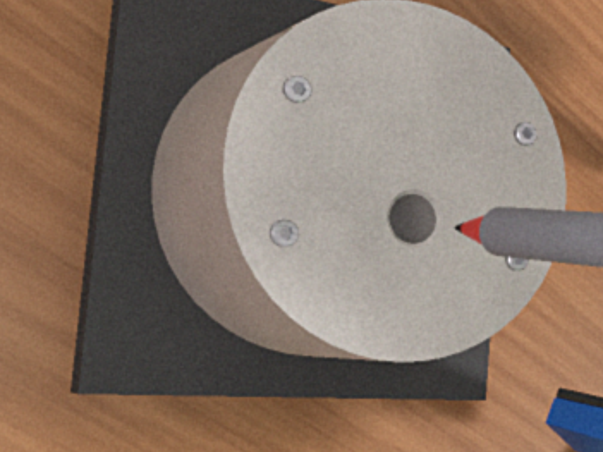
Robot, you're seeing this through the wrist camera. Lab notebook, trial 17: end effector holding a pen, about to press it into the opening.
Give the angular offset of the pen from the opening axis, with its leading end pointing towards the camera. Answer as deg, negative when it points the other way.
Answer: 4
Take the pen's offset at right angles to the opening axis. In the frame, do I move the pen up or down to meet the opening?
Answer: up
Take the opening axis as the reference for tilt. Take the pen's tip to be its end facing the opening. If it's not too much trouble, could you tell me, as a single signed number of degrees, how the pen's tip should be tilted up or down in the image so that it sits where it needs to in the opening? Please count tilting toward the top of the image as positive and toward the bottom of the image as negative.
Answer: -7°
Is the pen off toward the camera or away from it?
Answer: toward
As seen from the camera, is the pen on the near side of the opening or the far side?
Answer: near
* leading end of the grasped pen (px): [456, 227]
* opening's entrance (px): [415, 218]
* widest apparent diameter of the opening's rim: 50 px
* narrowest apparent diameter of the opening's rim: 46 px
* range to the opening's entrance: 21.7 cm
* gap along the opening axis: 28 mm
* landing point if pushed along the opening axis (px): [381, 237]
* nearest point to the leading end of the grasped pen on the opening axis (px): [492, 207]
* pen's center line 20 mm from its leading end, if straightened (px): [521, 219]
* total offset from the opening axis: 7 mm
